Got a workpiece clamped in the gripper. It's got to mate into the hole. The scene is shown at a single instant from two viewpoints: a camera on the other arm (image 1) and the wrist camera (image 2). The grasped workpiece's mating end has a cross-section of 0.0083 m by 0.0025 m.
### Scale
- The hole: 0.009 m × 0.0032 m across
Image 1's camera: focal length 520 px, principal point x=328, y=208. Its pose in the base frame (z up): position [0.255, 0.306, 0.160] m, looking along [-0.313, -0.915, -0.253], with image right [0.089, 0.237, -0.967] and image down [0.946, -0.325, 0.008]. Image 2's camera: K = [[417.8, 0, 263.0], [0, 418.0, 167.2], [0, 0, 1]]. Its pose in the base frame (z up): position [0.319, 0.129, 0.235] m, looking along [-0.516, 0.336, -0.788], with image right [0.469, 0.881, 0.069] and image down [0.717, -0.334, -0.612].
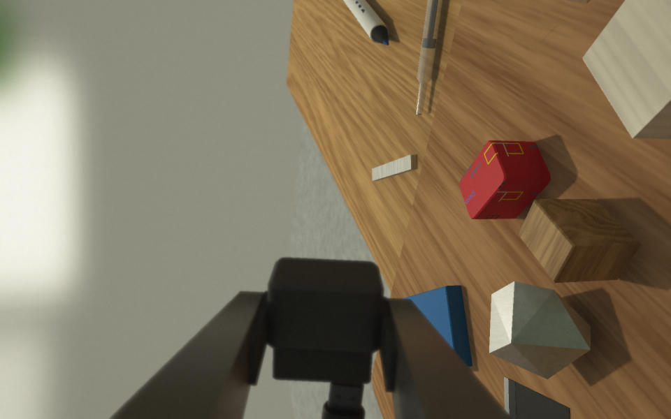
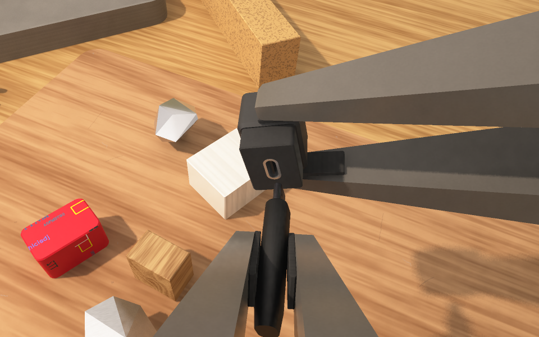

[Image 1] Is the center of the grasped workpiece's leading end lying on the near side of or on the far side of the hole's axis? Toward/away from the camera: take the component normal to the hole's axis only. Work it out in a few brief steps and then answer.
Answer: Image 1: tip at x=347, y=382, hole at x=322, y=363
Image 2: tip at x=279, y=190, hole at x=272, y=169
Let g be the gap along the axis, d the offset away from image 1's camera, and s the offset to the right in image 1
s ≈ 6.3 mm
In image 1 it looks 4.1 mm out along the axis: 0.87 g - 0.49 d + 0.01 s = 4.1
In image 2 it looks 2.9 mm across the axis (right is positive): -0.97 d + 0.25 s = 2.9
Solving: g = 3.9 mm, d = -1.4 mm
=> near side

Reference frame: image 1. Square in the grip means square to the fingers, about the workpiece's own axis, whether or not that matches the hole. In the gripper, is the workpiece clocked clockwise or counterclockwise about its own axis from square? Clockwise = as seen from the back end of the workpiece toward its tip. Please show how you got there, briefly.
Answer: Across its tip, its midline runs from x=330, y=380 to x=364, y=384
Square in the fingers, that would run from x=330, y=382 to x=363, y=382
So it's rolled about 14° counterclockwise
=> counterclockwise

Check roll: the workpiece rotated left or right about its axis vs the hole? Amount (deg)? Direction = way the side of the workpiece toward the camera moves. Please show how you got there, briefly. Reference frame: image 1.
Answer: Across its tip, its midline runs from x=330, y=380 to x=364, y=384
Matched to the hole, that would run from x=330, y=381 to x=364, y=384
So it's rolled about 2° left
=> 2° left

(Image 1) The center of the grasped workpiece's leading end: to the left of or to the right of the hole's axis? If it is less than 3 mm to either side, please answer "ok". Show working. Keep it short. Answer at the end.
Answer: Tip at x=347, y=382, hole at x=322, y=363
Gap along the axis ≈ 3.8 mm
Pushed straight in, it lands at x=348, y=368
Its miss has a component of 26.1 px right
Scale that way ≈ 4.11 px/mm
Offset = 26.1 / 4.11 = 6.4 mm
=> right

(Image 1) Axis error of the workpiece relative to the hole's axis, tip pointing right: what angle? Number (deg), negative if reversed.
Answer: 3
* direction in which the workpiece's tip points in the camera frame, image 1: [0.10, -0.97, -0.24]
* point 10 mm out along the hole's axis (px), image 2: x=270, y=195
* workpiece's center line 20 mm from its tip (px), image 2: x=274, y=243
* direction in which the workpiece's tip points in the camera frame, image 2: [0.10, -0.75, 0.65]
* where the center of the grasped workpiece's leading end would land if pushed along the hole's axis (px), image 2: x=280, y=180
